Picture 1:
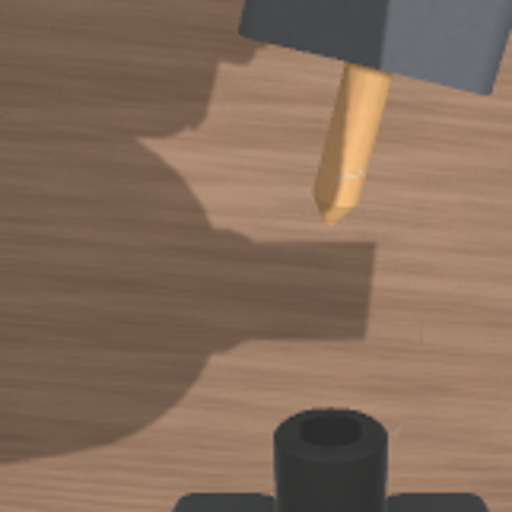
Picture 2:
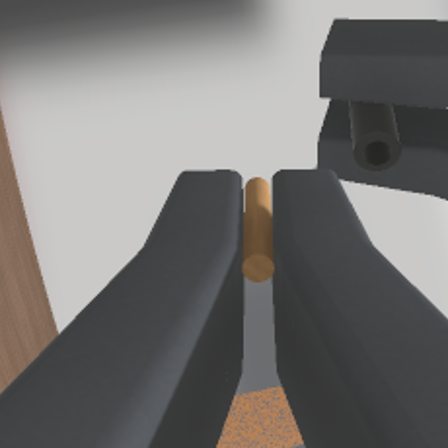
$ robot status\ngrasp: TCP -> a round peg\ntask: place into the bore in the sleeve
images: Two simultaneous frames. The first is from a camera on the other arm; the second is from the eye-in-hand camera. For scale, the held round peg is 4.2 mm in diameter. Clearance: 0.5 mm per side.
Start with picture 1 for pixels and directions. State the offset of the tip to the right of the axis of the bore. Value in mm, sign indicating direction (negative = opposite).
-0.1
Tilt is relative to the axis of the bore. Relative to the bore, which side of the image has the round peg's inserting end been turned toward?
Left
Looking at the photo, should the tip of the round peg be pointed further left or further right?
It should be pointed further right.
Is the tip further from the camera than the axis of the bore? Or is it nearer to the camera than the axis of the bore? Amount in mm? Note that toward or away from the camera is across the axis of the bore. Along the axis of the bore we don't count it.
21.3 mm further
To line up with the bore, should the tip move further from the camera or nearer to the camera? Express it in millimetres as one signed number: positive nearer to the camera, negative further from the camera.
21.3
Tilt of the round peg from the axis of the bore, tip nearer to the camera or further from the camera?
further
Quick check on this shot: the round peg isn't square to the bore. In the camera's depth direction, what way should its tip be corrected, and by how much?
Toward the camera, 4°
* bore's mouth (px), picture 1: [330, 430]
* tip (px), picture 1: [328, 223]
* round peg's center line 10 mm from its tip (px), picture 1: [356, 119]
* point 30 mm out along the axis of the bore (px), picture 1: [330, 33]
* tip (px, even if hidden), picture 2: [257, 183]
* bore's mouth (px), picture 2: [377, 153]
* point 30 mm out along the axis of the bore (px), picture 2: [392, 261]
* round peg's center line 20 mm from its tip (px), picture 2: [257, 233]
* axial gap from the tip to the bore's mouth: 9.9 mm
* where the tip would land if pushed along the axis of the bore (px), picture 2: [260, 152]
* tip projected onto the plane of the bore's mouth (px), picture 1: [328, 326]
